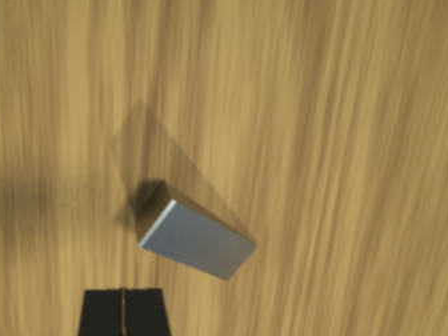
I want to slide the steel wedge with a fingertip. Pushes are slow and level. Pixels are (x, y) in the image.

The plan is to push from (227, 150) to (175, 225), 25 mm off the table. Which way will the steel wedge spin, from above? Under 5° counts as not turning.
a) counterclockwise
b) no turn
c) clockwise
a
